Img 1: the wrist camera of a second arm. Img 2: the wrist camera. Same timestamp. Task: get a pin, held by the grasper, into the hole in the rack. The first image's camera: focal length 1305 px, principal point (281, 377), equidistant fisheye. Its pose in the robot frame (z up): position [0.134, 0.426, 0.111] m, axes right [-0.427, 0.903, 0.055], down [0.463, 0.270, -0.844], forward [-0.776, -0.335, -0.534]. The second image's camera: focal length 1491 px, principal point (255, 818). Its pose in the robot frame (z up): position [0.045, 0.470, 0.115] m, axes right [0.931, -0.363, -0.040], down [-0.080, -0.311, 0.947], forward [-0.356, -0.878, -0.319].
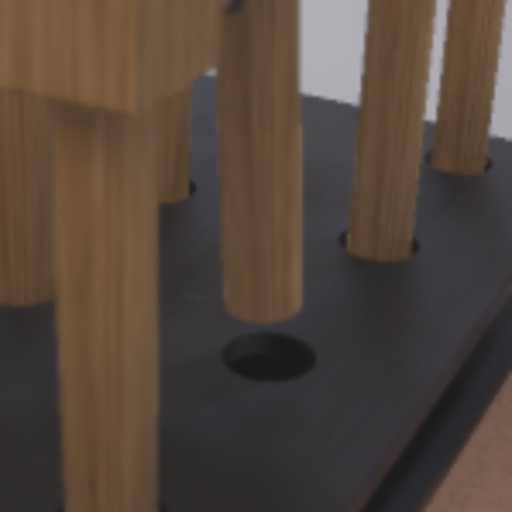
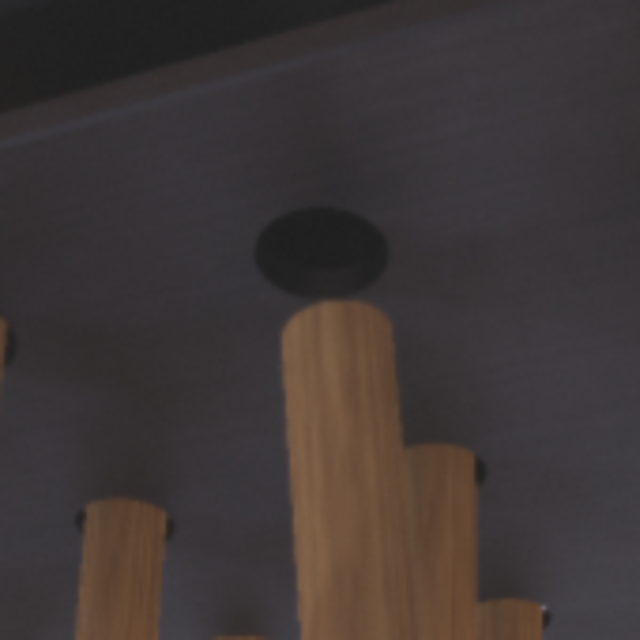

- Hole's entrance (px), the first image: (268, 356)
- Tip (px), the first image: (263, 301)
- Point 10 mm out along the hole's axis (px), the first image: (273, 284)
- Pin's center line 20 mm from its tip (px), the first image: (259, 149)
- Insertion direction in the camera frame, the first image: [-0.05, 0.84, 0.53]
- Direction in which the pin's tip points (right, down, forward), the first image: [0.01, 0.81, 0.58]
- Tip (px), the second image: (336, 335)
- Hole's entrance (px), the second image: (321, 255)
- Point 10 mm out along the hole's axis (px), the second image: (318, 353)
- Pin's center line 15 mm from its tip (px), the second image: (348, 491)
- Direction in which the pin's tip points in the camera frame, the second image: [-0.05, -0.95, 0.32]
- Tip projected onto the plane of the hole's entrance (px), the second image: (338, 255)
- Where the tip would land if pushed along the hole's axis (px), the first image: (260, 360)

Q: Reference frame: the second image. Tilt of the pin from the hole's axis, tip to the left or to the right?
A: Left

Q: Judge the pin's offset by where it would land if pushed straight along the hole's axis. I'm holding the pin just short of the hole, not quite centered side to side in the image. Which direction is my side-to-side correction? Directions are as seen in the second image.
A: Leftward.

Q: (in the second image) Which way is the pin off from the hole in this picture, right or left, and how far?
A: Right, 1 mm

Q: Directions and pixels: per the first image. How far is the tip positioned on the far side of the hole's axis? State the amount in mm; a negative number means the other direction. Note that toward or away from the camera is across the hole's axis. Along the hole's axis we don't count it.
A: -1

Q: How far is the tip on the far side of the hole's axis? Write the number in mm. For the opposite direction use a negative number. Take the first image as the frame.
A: -1
